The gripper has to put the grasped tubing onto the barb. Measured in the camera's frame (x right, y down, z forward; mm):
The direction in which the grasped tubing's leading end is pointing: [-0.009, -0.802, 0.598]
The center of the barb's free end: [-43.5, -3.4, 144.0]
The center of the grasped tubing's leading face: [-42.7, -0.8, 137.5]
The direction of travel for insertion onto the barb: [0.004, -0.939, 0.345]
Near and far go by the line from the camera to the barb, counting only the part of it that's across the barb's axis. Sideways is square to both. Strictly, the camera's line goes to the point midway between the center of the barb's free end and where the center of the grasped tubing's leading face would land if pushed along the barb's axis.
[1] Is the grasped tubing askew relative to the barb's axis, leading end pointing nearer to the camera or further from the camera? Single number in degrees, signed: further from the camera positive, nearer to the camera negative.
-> 16
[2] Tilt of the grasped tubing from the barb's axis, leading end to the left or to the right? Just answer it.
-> Right
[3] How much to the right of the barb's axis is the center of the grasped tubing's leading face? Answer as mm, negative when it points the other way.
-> -1
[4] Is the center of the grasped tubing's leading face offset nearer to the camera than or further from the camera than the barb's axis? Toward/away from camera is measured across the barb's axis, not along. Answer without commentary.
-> Nearer
